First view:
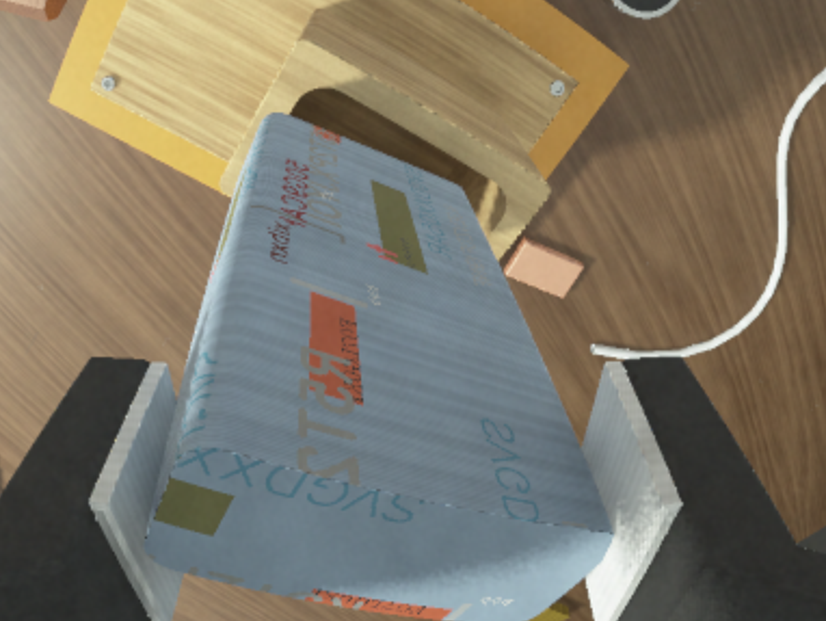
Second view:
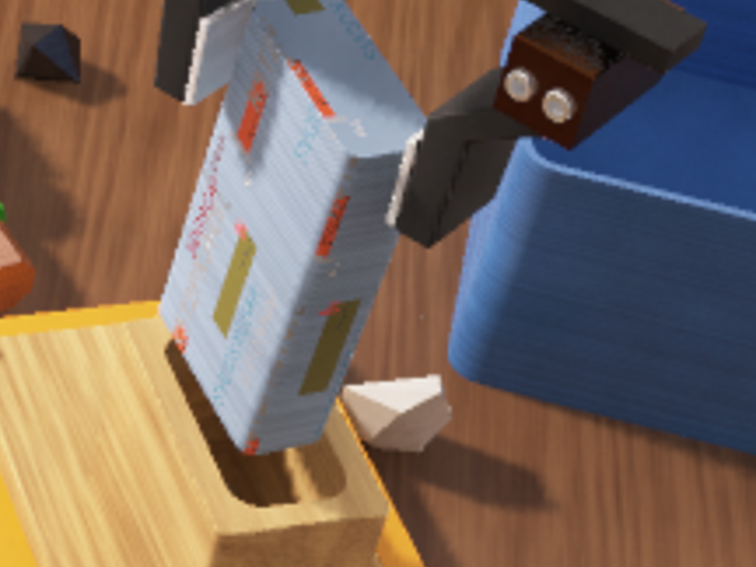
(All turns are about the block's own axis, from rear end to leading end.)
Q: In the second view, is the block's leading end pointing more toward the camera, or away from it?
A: away

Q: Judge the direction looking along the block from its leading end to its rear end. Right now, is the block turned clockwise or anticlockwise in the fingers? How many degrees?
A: 26° anticlockwise

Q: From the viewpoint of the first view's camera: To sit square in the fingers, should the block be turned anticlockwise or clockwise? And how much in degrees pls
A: 26° anticlockwise

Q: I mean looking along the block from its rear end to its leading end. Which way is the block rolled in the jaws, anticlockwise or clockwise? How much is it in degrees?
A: 26° clockwise

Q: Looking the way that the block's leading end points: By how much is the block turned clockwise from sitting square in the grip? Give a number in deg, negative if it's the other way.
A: 26
